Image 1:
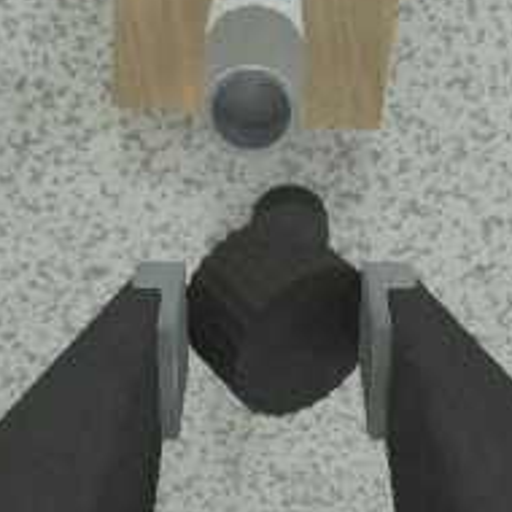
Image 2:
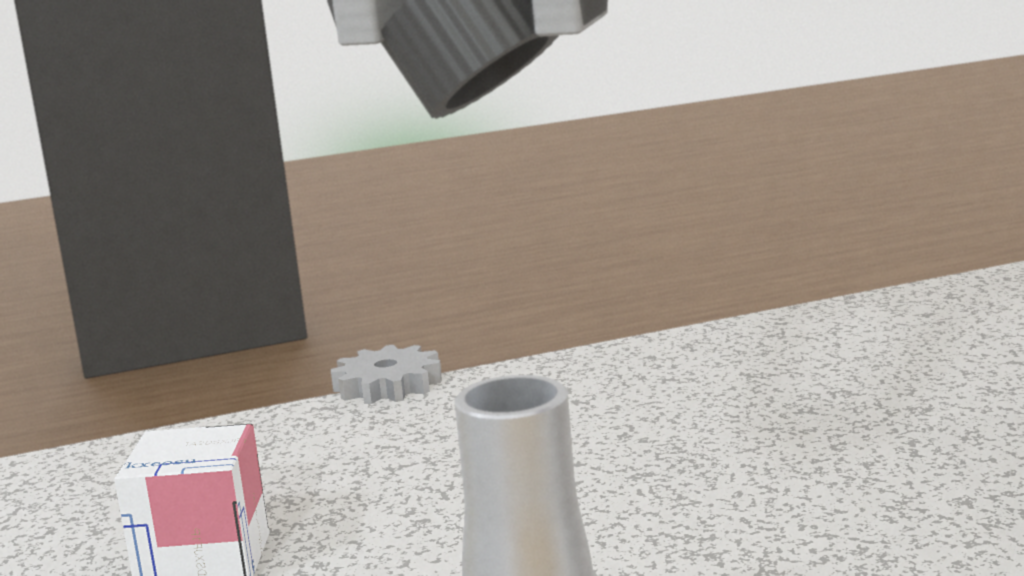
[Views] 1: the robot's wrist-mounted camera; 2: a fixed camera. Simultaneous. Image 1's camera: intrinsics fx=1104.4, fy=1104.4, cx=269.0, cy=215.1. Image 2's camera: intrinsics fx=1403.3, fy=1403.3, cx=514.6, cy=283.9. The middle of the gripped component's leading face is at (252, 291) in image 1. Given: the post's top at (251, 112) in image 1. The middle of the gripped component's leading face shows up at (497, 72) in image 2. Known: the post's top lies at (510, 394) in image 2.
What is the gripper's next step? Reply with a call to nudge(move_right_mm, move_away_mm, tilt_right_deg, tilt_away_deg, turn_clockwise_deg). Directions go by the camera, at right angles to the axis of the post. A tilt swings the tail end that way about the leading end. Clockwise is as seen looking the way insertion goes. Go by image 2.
nudge(-2.5, -10.1, 29, -20, 0)
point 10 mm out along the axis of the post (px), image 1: (250, 131)
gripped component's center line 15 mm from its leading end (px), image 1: (308, 343)
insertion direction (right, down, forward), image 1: [0.00, -0.43, 0.90]
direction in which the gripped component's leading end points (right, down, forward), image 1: [-0.55, -0.46, 0.70]
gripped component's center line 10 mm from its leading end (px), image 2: (462, 21)
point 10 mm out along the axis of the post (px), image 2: (505, 337)
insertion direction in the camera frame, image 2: [0.08, 0.95, 0.29]
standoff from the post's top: 52 mm
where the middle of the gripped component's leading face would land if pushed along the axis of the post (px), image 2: (523, 371)
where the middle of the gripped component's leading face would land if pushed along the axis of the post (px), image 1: (256, 162)

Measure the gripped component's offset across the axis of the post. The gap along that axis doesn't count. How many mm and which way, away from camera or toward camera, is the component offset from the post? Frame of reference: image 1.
10 mm away from the camera.

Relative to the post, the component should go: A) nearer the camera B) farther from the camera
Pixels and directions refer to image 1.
A

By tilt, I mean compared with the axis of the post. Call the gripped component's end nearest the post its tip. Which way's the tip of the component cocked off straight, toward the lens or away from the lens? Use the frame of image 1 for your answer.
Toward

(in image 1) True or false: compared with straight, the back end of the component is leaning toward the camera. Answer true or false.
false
